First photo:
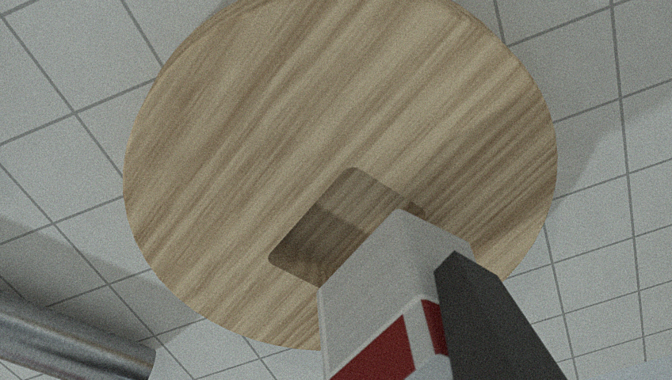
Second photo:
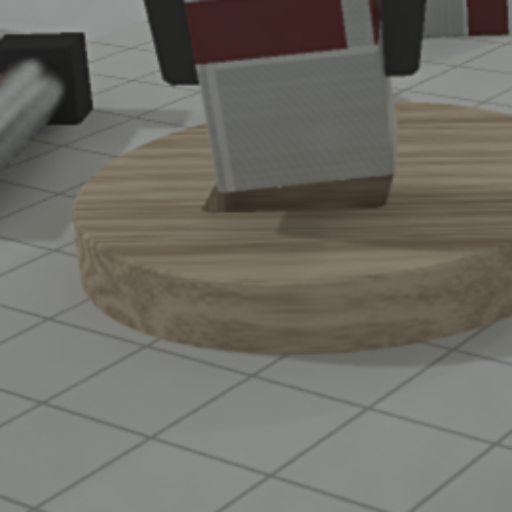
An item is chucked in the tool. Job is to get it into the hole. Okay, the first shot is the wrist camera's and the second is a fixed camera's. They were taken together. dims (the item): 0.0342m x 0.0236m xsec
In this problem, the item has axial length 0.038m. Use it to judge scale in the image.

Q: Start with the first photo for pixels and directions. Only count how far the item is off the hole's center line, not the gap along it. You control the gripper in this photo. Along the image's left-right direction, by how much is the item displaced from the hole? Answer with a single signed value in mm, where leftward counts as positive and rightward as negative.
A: -9.9 mm

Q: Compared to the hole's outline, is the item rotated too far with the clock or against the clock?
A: against

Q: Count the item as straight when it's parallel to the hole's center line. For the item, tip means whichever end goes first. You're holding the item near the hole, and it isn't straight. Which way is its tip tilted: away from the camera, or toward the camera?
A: toward

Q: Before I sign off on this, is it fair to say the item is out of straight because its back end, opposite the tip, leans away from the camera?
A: Yes

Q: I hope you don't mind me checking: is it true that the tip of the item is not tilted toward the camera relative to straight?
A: No

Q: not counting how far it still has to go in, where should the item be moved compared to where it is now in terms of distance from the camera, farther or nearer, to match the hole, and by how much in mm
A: nearer, 4.9 mm

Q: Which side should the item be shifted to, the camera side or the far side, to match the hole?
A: The camera side, 4.9 mm.
